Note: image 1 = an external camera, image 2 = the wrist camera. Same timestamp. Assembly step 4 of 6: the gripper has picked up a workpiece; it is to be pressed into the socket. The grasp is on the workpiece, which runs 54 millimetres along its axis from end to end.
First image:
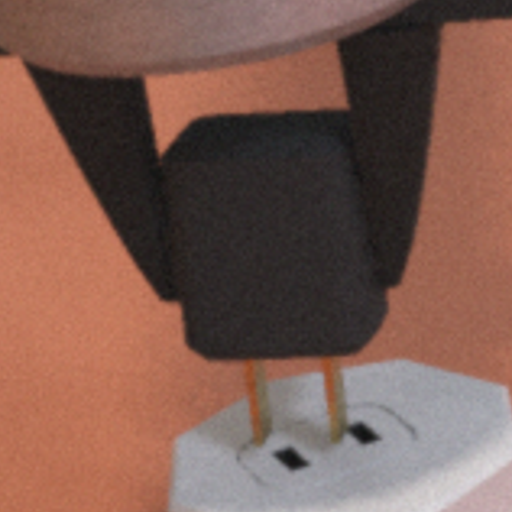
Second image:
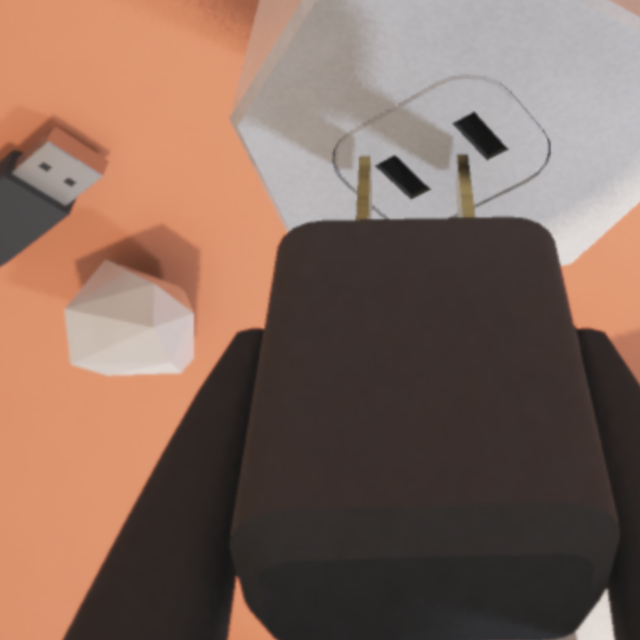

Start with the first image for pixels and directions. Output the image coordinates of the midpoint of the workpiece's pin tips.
(302, 438)
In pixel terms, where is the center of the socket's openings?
(326, 445)
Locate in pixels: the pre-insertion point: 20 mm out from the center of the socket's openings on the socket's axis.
(309, 335)
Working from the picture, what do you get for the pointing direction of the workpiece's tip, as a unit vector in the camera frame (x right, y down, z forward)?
[0.07, 0.96, 0.26]
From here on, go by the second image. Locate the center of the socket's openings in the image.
(441, 157)
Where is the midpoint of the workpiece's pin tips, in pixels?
(413, 172)
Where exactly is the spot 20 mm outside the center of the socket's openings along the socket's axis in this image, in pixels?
(446, 277)
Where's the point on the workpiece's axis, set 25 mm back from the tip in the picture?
(418, 320)
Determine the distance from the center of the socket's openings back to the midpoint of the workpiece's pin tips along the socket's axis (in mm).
1.9
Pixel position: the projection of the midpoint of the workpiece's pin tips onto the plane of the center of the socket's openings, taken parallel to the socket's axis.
(413, 161)
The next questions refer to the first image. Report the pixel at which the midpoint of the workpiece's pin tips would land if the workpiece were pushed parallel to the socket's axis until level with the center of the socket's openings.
(303, 449)
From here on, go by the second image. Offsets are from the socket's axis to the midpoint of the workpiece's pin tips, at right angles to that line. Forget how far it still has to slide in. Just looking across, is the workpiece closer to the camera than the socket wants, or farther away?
farther away
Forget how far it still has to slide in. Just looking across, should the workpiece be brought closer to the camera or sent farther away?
closer
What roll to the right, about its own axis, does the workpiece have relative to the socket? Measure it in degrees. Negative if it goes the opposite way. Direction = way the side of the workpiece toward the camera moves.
36
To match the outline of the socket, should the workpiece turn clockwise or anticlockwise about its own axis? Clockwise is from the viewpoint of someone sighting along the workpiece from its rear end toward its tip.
anticlockwise
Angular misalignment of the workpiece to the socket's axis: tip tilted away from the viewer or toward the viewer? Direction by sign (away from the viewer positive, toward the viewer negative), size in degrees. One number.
5
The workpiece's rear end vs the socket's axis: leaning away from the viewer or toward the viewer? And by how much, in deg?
5° toward
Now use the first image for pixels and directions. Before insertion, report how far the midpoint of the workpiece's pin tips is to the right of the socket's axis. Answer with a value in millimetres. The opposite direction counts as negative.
-3.7
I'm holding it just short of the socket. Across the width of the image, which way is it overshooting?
To the left.
